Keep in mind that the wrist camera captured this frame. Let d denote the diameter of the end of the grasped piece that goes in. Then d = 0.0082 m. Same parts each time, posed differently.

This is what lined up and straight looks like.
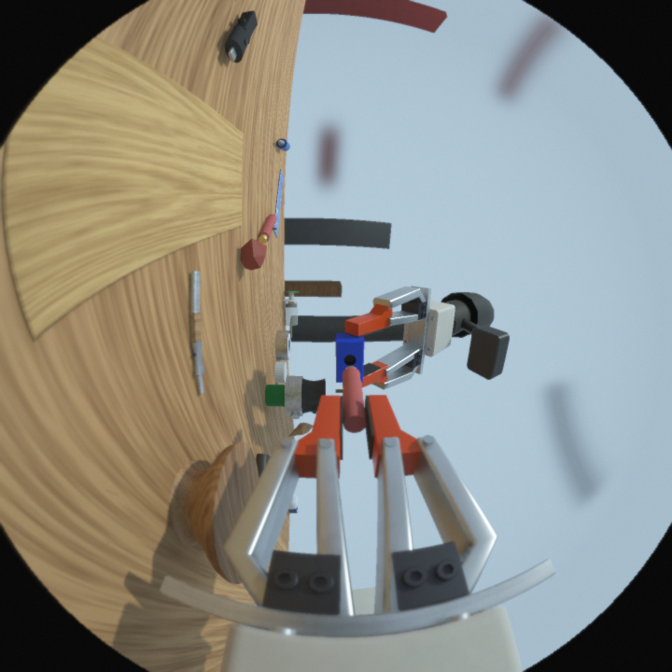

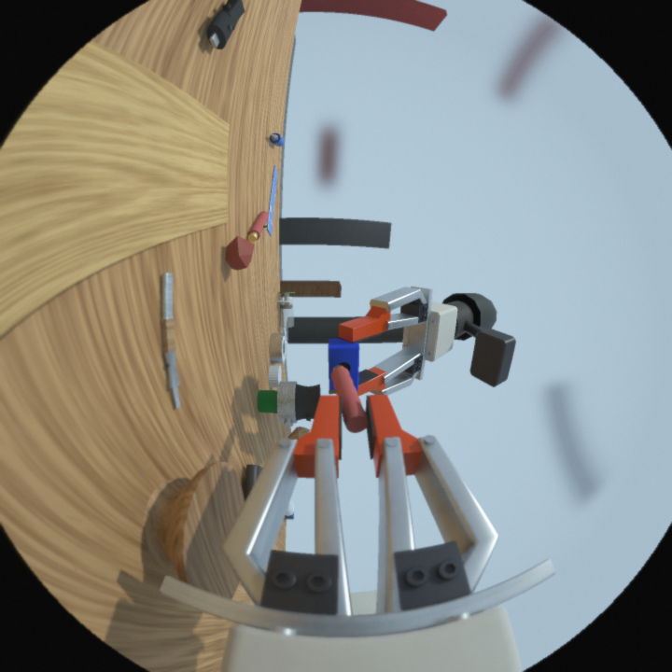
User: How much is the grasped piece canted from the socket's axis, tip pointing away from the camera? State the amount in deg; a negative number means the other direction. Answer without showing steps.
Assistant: -1
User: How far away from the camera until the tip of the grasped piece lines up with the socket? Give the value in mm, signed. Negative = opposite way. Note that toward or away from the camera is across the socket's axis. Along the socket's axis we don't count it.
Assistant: -0.5
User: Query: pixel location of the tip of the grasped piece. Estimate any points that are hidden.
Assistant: (338, 370)
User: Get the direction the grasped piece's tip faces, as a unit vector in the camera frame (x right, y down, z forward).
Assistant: [-0.15, -0.34, 0.93]

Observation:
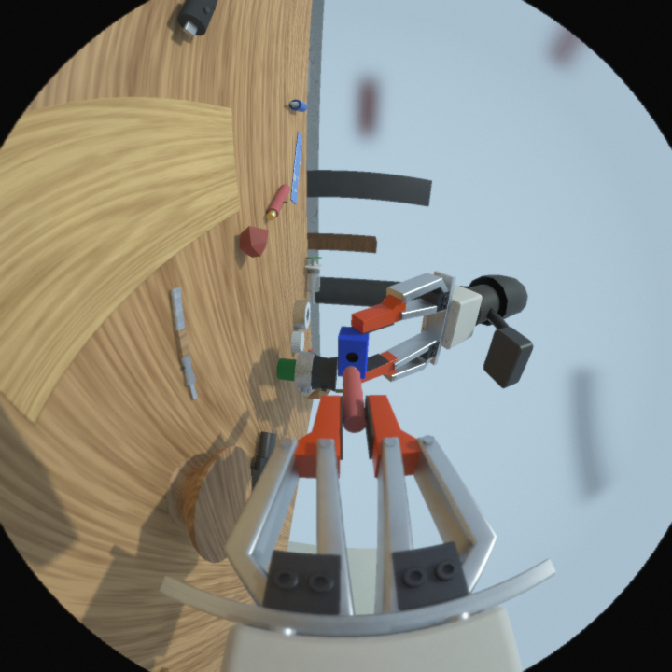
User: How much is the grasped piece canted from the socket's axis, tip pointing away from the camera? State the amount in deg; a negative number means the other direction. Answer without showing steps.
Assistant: 13
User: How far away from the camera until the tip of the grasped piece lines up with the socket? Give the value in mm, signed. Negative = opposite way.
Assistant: -2.9
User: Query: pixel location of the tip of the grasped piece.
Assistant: (350, 371)
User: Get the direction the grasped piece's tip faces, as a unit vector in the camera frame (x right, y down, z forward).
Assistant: [0.02, -0.32, 0.95]

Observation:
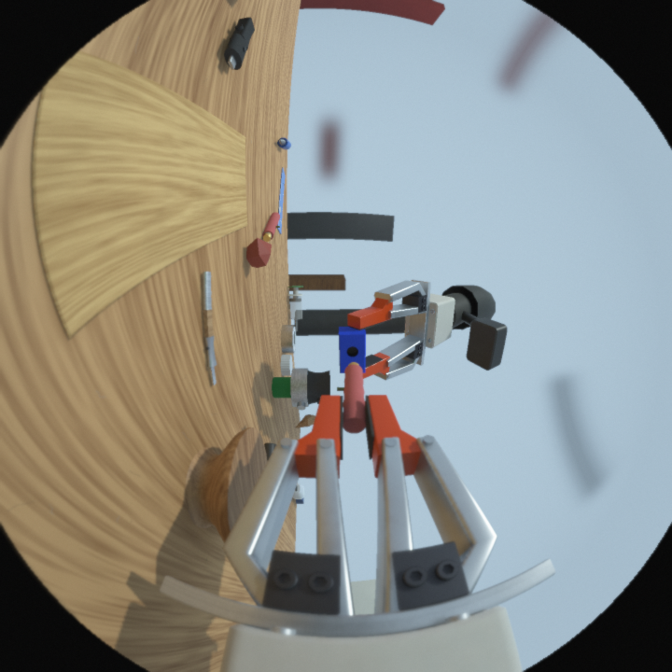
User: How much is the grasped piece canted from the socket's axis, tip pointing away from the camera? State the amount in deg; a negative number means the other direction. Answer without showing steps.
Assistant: -2
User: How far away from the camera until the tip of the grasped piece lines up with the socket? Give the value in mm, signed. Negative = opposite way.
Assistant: 1.7
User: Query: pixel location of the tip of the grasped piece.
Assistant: (353, 367)
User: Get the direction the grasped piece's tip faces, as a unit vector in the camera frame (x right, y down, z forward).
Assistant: [0.06, -0.39, 0.92]

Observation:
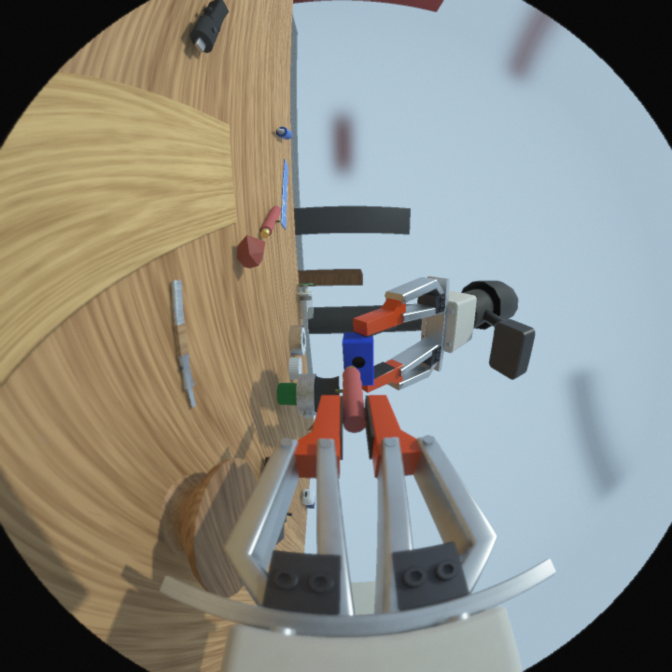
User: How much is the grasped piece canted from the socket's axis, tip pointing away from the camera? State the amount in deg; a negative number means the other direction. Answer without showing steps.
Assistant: 3
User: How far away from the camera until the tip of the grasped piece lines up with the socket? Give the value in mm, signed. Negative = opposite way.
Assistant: -5.1
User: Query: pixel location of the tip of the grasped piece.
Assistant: (350, 371)
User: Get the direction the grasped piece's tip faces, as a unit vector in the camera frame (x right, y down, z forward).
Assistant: [0.02, -0.32, 0.95]

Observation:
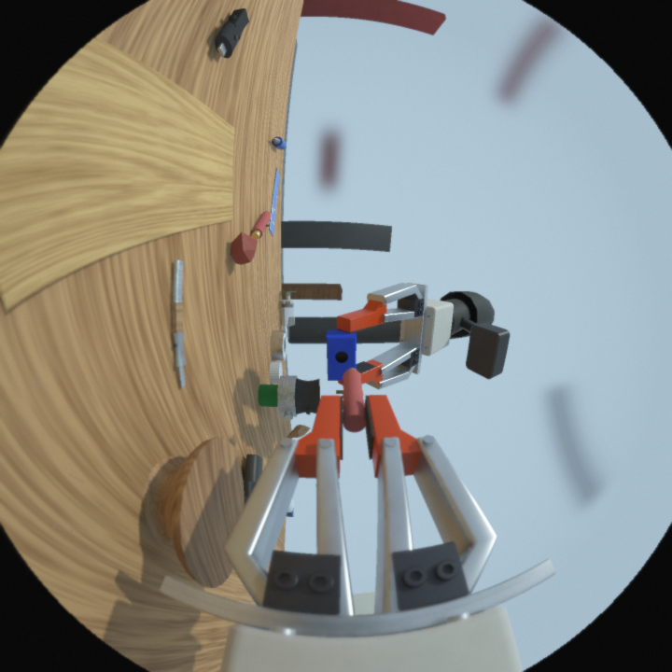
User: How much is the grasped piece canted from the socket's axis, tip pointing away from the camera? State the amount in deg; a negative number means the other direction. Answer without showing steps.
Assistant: 1
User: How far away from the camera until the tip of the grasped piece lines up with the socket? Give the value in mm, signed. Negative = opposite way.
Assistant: -7.2
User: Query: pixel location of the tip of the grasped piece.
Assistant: (351, 373)
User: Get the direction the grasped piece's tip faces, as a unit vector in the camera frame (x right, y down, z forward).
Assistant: [0.03, -0.29, 0.96]
